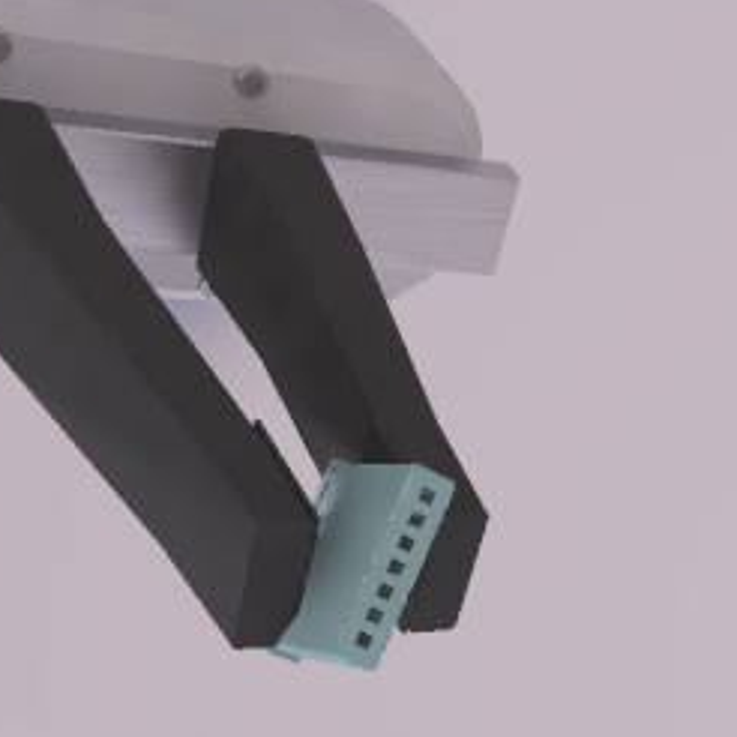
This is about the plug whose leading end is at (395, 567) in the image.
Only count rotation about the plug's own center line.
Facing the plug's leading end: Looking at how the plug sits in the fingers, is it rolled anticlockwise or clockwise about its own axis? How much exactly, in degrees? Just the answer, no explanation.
clockwise, 28.0°
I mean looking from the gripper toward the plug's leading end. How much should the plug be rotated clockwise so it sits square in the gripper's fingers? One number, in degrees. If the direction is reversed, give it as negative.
28.0
